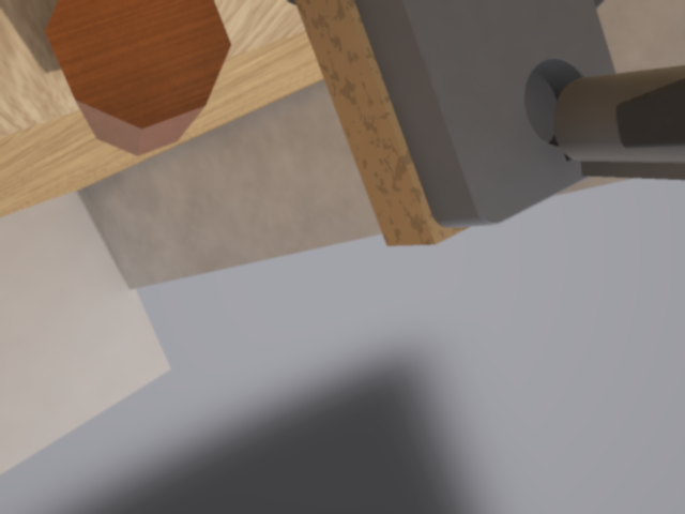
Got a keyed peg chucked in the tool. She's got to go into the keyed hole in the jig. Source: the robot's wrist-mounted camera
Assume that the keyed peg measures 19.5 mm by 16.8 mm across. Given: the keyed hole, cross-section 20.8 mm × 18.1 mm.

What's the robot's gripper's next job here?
Swing the keyed peg's back end 7 deg toward the top of the picture and 2 deg away from the viewer, pivoting on its leading end. Twist it 10 deg anticlockwise, as seen from its back end. Shift the keyed peg 5 mm toward the top of the picture and 1 mm toward the viewer. Then slide it straight in.
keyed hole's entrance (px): (559, 102)
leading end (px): (581, 120)
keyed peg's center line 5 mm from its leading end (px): (600, 119)
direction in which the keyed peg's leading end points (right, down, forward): [-0.43, -0.12, 0.89]
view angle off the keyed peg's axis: 44 deg
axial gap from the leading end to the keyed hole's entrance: 4 mm
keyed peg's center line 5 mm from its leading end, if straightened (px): (600, 115)
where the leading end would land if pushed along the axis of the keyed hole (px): (566, 123)
